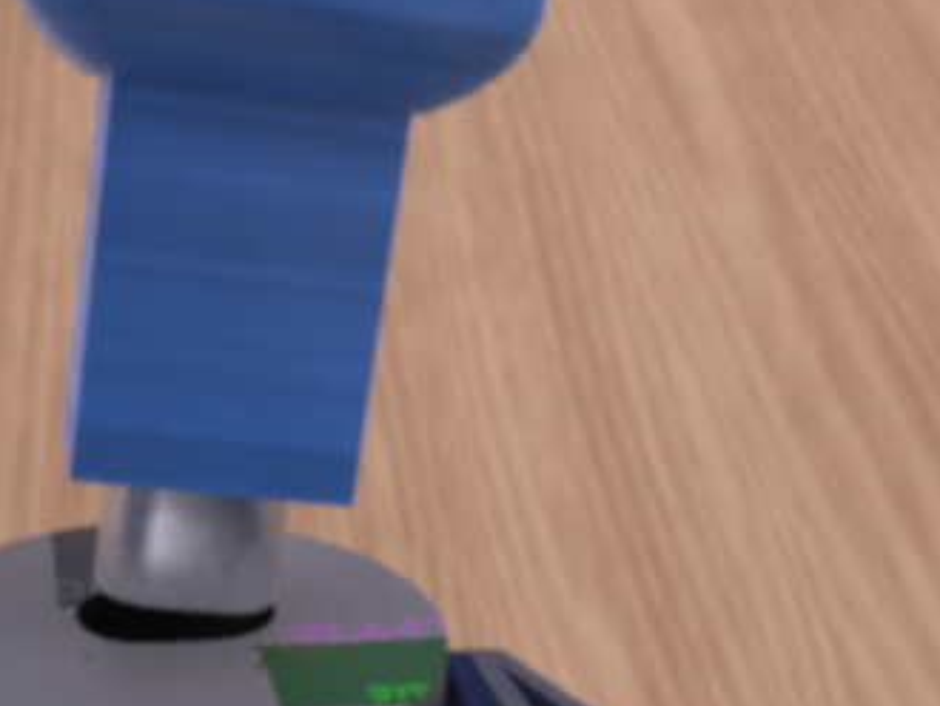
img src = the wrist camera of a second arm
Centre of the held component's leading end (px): (184, 592)
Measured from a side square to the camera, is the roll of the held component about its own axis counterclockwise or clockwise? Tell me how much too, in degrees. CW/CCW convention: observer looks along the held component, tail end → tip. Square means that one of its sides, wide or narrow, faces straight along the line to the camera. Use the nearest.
Counterclockwise, 8°
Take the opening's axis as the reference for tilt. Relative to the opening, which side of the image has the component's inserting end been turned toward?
Left
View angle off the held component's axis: 74°
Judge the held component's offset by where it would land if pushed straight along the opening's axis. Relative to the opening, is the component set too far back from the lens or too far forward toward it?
Too far forward toward the lens, 1.4 mm.
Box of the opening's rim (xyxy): [76, 581, 275, 644]
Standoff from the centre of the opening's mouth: 2.3 mm
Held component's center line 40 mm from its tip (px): (252, 59)
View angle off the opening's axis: 65°
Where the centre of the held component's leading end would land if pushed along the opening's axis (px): (184, 619)
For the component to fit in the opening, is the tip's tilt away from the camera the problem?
No
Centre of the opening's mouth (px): (176, 611)
